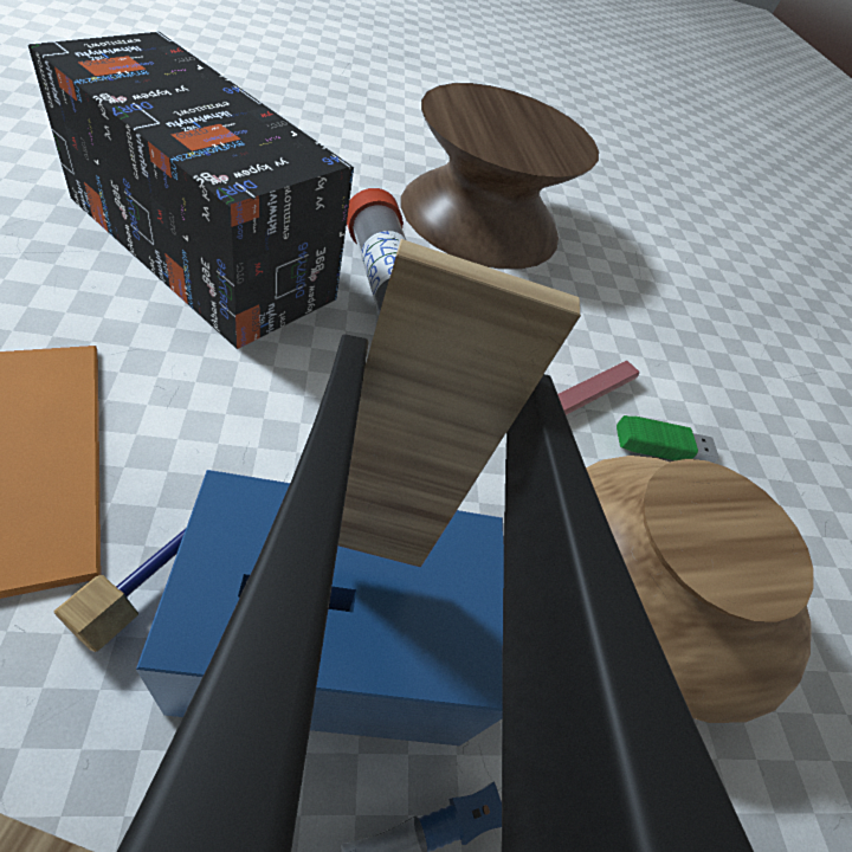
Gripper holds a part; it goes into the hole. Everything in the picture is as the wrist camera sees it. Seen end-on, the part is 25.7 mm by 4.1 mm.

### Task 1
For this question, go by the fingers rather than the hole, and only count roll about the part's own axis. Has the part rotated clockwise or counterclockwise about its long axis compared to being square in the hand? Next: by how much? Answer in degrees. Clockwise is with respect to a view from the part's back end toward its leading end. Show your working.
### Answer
Across its leading end, its midline runs from (318, 533) to (421, 560)
Square in the fingers, that would run from (317, 537) to (422, 555)
So it's rolled about 5° clockwise
Answer: clockwise, 5 degrees

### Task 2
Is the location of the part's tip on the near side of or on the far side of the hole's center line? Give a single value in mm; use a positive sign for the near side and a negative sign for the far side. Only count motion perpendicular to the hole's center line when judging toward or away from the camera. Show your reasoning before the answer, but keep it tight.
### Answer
Leading end at (370, 546), hole at (298, 593)
Gap along the axis ≈ 10.5 mm
Pushed straight in, it lands at (364, 565)
Its miss has a component of 41.3 px to the far side
Scale that way ≈ 3.87 px/mm
Offset = 41.3 / 3.87 = 10.7 mm
Answer: -10.7

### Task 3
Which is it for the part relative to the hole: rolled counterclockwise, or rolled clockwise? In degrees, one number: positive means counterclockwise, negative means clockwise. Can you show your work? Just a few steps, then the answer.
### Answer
Across its leading end, its midline runs from (318, 533) to (421, 560)
Matched to the hole, that would run from (317, 537) to (422, 555)
So it's rolled about 5° clockwise
Answer: -5

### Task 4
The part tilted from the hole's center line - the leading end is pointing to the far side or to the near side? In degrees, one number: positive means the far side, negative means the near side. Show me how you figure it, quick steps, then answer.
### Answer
Leading end at (370, 546)
50 mm back along its center line: (428, 417)
If it were straight, that would be at (414, 417)
The difference has a component of 2.8 px to the far side
At about 4.39 px/mm, that's 2.8 / 4.39 = 0.6 mm
Its back end leans asin(0.6 / 50) = 1° that way, so its leading end points to the near side
Answer: -1

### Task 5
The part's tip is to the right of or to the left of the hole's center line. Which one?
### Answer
right

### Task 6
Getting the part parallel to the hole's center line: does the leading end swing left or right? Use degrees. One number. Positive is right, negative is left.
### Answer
3

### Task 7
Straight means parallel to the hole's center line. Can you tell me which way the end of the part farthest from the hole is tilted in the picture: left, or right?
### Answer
Right
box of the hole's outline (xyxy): [237, 573, 356, 612]
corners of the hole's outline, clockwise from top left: (243, 573), (356, 589), (353, 612), (237, 597)
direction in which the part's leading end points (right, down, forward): [-0.26, 0.60, 0.75]
